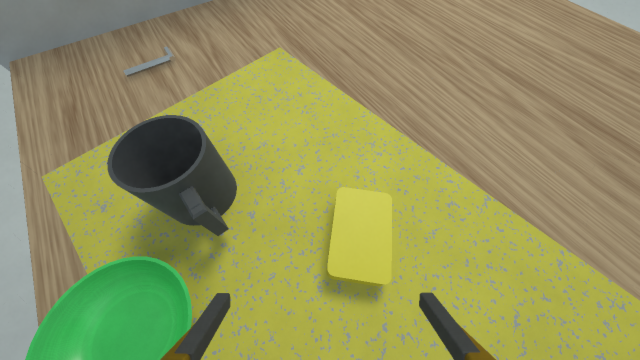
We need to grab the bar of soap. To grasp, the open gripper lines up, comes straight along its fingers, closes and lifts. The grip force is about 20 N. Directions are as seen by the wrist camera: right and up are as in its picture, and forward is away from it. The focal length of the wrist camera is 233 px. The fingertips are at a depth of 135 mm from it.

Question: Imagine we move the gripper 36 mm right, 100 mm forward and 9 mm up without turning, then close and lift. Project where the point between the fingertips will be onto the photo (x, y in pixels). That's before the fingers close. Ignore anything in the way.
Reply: (359, 240)

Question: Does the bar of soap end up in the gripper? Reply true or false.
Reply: true
